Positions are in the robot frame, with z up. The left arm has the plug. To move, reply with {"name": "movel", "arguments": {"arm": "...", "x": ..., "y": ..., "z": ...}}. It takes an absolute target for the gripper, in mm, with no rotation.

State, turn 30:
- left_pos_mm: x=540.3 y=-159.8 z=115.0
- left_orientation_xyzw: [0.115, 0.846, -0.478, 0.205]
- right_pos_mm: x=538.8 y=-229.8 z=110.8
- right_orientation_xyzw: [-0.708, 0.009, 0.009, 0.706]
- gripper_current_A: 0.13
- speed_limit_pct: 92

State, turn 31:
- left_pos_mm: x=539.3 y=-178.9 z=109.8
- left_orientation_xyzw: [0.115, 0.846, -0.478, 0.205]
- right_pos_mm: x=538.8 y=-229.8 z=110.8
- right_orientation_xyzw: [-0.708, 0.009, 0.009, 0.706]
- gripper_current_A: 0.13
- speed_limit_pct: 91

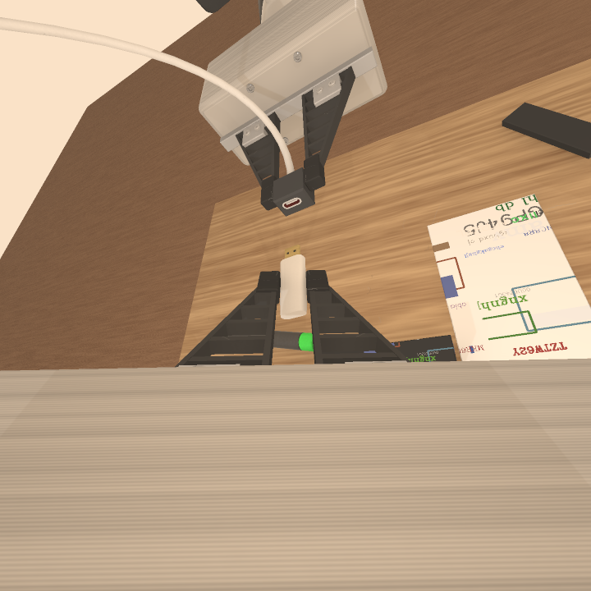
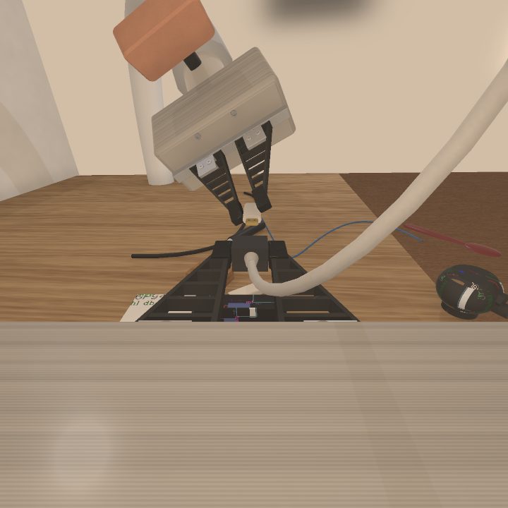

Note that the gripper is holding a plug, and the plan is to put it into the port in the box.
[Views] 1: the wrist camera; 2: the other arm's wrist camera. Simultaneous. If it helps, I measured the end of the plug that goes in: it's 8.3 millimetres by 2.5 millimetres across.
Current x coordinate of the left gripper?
539.3
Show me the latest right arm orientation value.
[-0.708, 0.009, 0.009, 0.706]
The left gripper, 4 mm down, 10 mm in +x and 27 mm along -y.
{"name": "movel", "arguments": {"arm": "left", "x": 549.3, "y": -205.9, "z": 105.8}}
